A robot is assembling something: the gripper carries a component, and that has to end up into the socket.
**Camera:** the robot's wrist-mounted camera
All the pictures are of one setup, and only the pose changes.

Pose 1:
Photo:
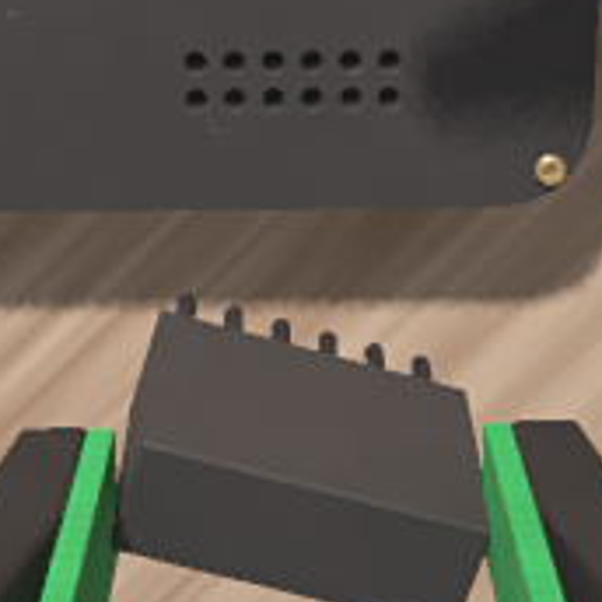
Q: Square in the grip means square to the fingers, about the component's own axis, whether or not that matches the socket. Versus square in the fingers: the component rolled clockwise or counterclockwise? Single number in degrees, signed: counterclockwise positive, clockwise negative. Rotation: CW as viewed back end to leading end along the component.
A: -18
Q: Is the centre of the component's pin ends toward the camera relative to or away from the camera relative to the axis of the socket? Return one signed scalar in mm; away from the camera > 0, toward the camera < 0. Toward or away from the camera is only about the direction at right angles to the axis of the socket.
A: 13.9
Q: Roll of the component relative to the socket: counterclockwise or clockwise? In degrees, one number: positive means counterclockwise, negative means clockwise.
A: -18
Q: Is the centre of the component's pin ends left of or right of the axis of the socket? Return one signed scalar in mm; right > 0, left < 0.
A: 0.2
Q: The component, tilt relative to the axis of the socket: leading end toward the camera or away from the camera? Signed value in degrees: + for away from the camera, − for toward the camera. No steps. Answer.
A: -2
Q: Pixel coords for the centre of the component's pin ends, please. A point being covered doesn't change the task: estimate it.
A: (297, 353)

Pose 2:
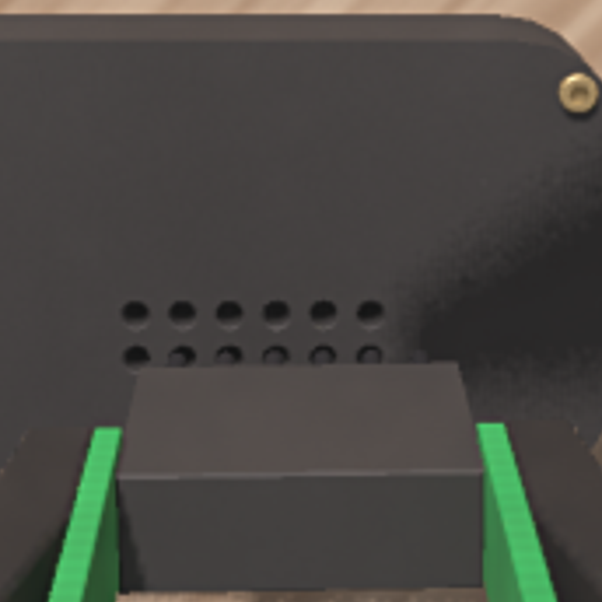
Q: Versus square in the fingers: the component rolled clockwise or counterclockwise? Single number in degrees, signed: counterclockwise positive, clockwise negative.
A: 0
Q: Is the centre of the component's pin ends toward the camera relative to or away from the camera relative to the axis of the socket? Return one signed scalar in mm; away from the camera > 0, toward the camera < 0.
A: 2.5
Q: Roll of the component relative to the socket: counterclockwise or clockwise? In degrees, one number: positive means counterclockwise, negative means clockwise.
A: 1
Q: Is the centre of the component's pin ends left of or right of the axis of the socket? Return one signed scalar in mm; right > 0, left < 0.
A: 5.0
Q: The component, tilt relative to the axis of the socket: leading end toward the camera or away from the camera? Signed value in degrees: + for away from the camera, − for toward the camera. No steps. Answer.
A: 0
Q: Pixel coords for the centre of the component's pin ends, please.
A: (298, 382)

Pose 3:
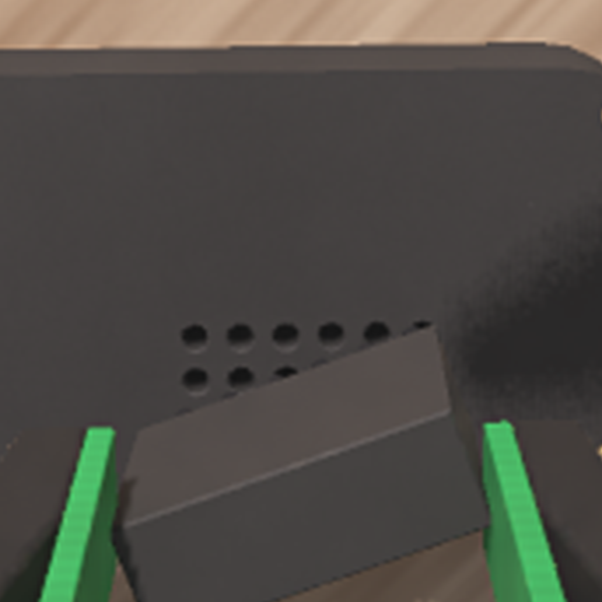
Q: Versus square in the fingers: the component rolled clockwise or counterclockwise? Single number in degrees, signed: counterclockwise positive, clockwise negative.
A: 20
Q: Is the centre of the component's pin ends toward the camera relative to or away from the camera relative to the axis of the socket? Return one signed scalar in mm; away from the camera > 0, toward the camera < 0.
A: 0.1
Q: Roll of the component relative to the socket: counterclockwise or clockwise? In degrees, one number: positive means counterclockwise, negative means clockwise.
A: 20
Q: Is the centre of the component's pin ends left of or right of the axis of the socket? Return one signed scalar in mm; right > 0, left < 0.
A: -0.3
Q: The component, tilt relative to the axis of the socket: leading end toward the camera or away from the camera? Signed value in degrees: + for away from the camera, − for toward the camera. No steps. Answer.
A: 3
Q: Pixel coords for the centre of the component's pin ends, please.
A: (307, 397)

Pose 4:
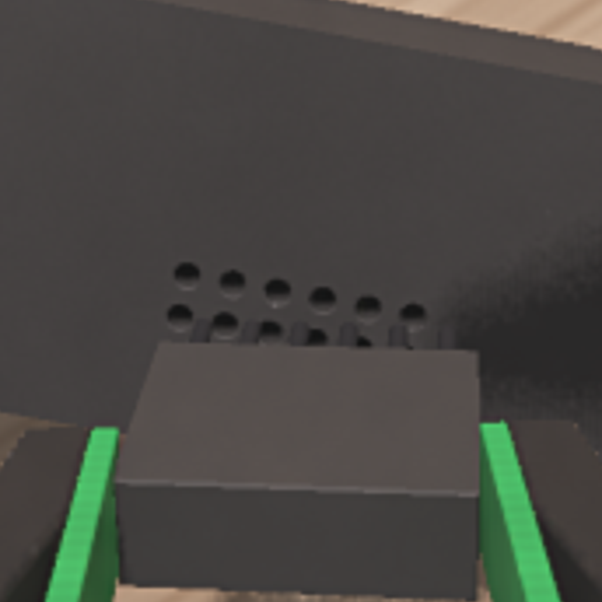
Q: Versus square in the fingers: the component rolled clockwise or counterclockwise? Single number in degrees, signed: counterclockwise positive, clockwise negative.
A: 0
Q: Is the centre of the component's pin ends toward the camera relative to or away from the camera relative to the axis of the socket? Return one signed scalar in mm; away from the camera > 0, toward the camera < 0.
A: -1.3
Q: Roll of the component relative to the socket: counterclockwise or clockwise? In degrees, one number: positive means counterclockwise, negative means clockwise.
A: 11
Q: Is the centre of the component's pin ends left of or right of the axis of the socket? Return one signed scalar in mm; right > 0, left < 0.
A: 3.4
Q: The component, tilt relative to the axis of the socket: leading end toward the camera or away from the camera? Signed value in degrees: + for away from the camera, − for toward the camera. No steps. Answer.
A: -4
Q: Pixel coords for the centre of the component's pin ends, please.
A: (325, 351)

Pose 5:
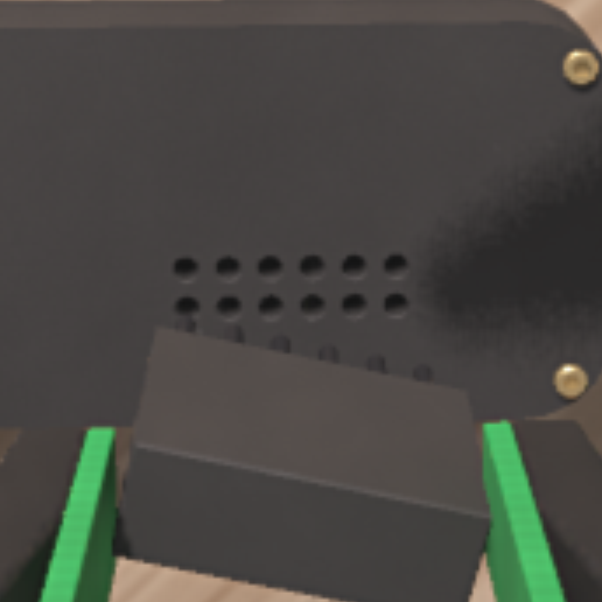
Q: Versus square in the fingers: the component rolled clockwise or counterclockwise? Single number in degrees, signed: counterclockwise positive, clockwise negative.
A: -14
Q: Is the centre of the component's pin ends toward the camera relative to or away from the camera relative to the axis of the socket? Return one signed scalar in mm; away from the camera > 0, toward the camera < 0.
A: -1.9
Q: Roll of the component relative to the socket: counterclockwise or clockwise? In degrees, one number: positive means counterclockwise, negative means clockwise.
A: -14
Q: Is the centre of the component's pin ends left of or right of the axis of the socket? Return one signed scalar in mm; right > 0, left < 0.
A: 0.8
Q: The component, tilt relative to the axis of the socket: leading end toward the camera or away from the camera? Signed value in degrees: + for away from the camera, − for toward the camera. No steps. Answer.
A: -1
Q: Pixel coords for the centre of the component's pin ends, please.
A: (299, 370)

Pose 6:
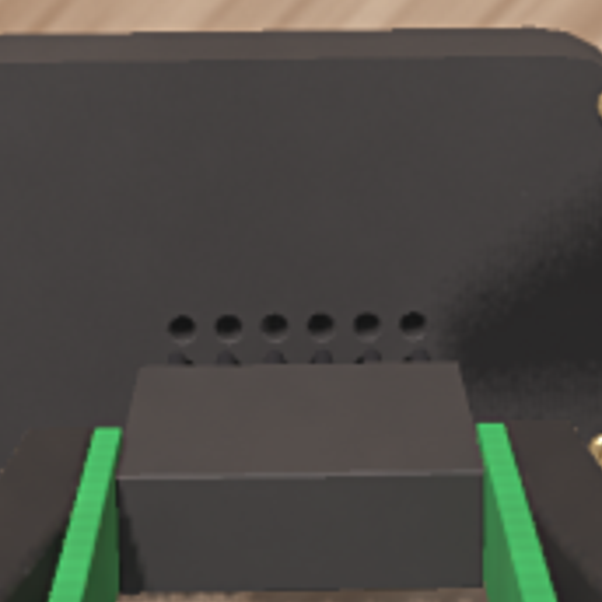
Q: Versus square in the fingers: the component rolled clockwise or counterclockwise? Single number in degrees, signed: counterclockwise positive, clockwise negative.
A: 0
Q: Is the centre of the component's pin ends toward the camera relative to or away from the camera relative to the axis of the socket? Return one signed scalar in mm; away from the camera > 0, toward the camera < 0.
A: 0.0
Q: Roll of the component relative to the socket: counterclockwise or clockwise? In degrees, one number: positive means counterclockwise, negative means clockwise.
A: 0
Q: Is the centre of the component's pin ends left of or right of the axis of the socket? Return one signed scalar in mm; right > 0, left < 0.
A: 0.0
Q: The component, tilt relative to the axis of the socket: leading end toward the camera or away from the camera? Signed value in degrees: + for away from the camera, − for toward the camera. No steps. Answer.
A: 0
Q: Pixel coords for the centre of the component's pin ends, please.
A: (298, 381)

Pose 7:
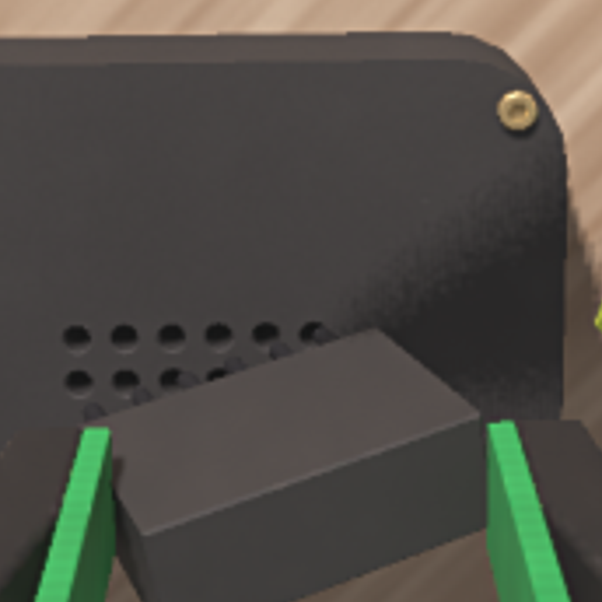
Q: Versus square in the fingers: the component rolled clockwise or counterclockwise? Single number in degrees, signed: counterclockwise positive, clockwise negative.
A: 10
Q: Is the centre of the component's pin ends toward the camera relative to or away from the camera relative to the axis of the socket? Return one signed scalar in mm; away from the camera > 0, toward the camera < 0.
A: 0.9
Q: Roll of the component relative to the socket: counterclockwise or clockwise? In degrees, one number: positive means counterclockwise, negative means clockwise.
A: 10
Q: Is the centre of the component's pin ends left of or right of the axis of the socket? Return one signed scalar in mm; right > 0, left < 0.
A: 2.4
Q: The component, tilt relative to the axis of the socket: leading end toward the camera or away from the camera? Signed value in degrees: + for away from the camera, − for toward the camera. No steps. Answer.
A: 4
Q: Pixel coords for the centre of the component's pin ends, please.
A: (214, 394)

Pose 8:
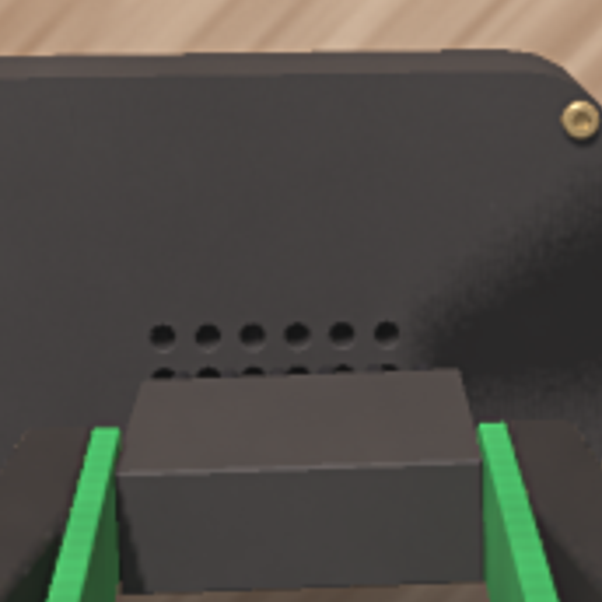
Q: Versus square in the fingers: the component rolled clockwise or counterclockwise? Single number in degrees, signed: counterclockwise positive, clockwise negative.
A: 2
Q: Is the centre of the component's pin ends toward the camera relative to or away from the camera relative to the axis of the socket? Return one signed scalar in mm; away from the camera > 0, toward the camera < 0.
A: -0.6
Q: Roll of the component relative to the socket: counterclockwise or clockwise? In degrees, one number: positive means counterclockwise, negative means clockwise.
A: 2
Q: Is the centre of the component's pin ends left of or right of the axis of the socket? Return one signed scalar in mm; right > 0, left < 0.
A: 3.1
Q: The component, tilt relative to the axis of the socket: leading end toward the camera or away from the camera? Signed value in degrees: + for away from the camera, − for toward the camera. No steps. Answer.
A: 1
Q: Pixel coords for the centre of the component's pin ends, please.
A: (303, 398)
